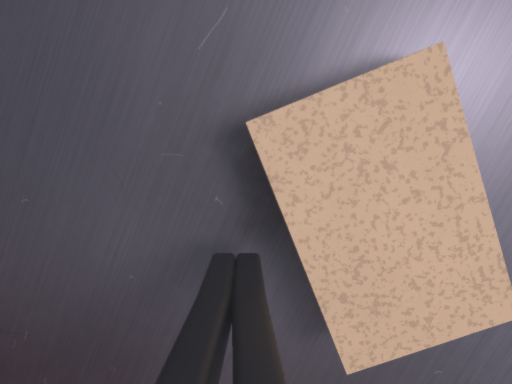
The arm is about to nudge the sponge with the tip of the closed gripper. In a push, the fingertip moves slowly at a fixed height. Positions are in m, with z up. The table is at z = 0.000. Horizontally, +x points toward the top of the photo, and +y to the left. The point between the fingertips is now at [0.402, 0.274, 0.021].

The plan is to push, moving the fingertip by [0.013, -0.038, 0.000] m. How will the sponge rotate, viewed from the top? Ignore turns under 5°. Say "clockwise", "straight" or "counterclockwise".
straight

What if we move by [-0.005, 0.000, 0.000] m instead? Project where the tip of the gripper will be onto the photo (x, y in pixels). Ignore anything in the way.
[236, 281]

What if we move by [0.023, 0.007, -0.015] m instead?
[219, 200]

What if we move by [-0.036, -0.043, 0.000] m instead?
[347, 354]
